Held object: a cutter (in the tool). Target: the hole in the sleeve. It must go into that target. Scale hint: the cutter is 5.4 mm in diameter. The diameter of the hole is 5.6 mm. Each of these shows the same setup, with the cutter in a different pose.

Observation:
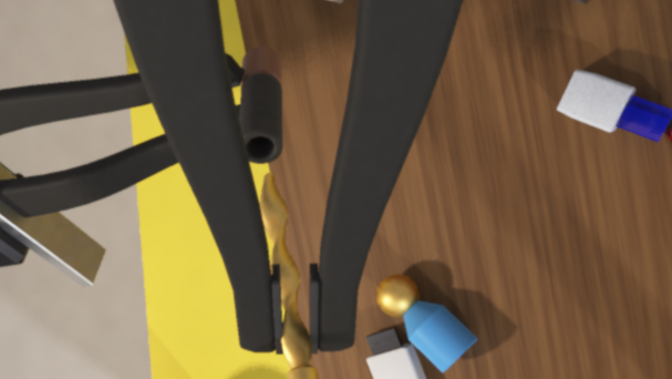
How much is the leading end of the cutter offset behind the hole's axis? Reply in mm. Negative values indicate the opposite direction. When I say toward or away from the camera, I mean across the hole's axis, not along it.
3.8

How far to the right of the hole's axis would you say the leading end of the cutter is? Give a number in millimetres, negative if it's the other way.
1.7
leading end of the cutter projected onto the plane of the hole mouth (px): (268, 163)
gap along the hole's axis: 4.8 mm

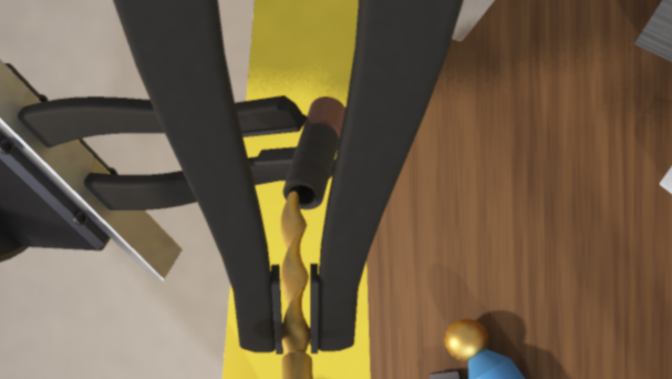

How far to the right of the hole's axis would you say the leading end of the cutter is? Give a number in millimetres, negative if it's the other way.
-1.6
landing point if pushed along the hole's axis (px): (295, 194)
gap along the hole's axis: 1.8 mm

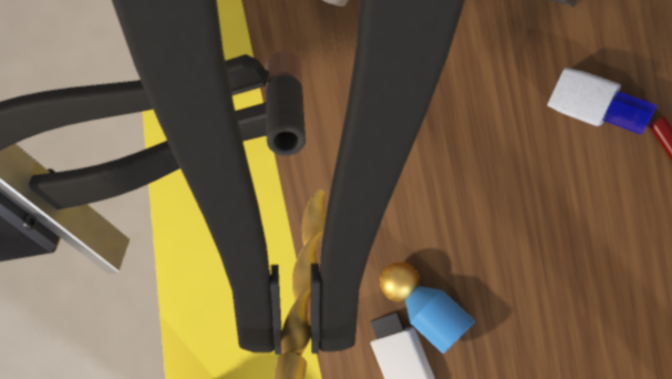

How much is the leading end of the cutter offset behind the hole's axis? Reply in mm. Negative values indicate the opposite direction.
-0.5

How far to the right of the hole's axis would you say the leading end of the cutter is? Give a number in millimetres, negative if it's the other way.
6.5
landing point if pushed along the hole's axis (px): (315, 138)
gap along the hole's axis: 18.8 mm
